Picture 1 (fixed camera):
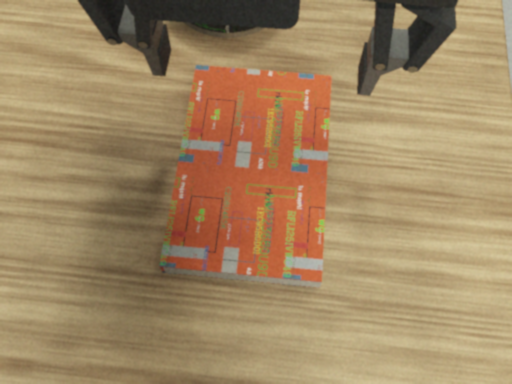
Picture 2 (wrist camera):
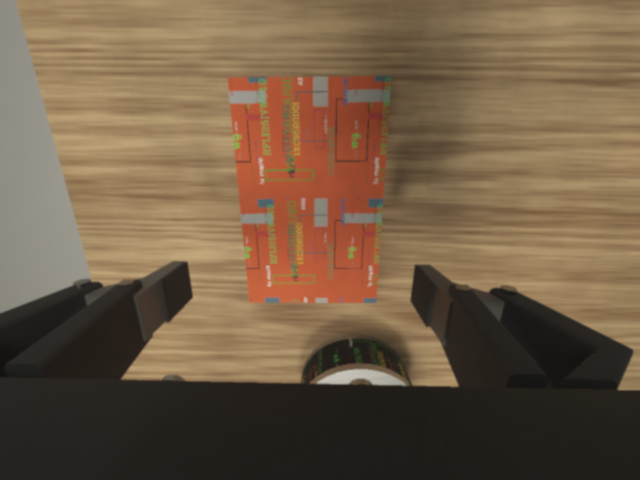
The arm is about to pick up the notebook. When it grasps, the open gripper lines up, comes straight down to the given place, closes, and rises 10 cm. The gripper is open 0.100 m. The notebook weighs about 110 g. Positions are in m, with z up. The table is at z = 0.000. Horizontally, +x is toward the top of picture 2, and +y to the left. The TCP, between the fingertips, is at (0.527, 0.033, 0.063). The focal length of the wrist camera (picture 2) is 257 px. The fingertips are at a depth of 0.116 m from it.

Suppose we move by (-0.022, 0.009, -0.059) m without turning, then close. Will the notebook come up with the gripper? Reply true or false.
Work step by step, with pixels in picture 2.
Open fingertips: (225, 270) and (368, 272)
Their height above the table: 0.005 m
Way in: a finger hits the notebook at (371, 264).
Answer: false
